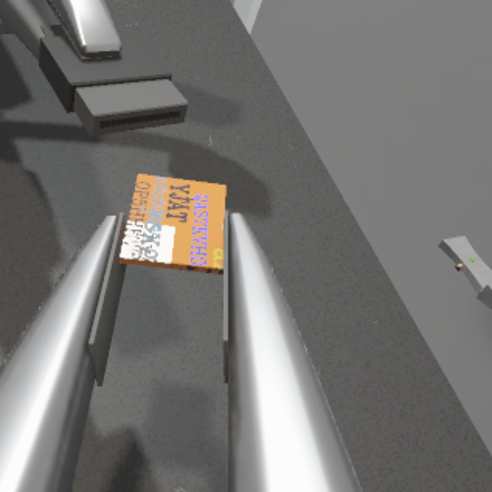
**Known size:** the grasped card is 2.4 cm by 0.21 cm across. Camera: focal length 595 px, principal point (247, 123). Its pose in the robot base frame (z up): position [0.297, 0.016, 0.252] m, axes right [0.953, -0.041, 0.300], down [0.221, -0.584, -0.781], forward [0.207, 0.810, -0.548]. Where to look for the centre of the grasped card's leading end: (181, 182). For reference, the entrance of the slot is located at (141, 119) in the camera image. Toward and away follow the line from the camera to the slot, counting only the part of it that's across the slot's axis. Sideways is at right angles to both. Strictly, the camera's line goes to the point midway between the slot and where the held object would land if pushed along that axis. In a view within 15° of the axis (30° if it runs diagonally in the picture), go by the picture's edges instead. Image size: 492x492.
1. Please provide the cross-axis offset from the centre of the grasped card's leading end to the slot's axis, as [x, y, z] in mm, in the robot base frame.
[-5.1, -2.2, 9.1]

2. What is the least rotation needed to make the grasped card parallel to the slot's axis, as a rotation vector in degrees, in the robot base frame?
[0, 2, 32]

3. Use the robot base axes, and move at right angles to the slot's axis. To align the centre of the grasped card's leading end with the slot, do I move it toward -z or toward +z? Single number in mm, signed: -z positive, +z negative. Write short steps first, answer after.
Move to the right ≈ 1.3 mm, along [0.66, 0.42, 0.62]
Move further from the camera ≈ -10.6 mm, along [0.57, 0.26, -0.78]
z: 1.3 × 0.62 + -10.6 × -0.78 = 9.1 mm
Final answer: -9.1

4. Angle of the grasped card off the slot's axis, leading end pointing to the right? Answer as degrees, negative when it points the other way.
+24

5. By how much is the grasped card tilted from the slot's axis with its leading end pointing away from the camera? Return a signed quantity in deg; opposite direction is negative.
+22

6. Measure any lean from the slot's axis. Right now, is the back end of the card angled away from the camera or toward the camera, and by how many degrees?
Toward the camera, 22 degrees

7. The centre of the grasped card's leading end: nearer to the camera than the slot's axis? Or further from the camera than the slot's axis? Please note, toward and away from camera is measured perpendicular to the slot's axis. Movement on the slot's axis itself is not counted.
Further

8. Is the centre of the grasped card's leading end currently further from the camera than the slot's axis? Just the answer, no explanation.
Yes

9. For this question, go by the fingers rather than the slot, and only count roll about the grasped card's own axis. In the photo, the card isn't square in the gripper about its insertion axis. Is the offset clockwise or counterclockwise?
Clockwise

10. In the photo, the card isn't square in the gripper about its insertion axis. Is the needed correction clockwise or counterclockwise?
Counterclockwise

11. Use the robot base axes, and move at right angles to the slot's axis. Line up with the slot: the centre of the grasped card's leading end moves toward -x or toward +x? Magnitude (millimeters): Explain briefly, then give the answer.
Move to the right ≈ 1.3 mm, along [0.66, 0.42, 0.62]
Move further from the camera ≈ -10.6 mm, along [0.57, 0.26, -0.78]
x: 1.3 × 0.66 + -10.6 × 0.57 = -5.2 mm
Final answer: -x, 5.2 mm
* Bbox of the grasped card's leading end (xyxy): [137, 173, 225, 190]
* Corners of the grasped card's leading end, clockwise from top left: (138, 173), (225, 184), (224, 190), (137, 179)
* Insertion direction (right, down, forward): [-0.53, -0.56, 0.64]
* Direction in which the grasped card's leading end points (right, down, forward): [-0.03, -0.52, 0.85]
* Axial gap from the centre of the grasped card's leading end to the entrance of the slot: 18.1 mm
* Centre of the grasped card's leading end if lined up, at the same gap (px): (170, 158)
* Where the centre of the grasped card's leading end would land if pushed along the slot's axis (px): (153, 143)
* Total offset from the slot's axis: 10.7 mm
